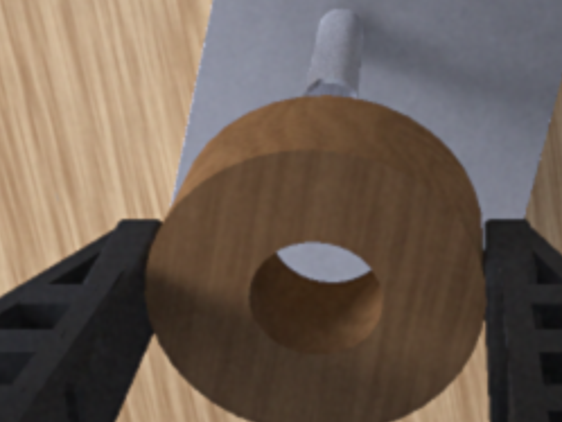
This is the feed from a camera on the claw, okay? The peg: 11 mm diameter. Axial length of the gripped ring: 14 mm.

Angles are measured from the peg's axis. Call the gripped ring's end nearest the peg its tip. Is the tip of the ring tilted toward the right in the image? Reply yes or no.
yes
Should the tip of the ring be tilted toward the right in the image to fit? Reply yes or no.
no
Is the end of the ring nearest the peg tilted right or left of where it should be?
right
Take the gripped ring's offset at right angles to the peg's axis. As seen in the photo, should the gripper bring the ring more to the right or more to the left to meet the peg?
It should bring it more to the left.
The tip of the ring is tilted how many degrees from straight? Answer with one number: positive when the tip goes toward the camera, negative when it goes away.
+6.5°
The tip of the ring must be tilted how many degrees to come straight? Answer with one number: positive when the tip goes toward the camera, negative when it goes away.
-6.5°
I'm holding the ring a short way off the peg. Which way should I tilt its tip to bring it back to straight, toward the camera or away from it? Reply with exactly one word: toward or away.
away
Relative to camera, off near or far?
Near
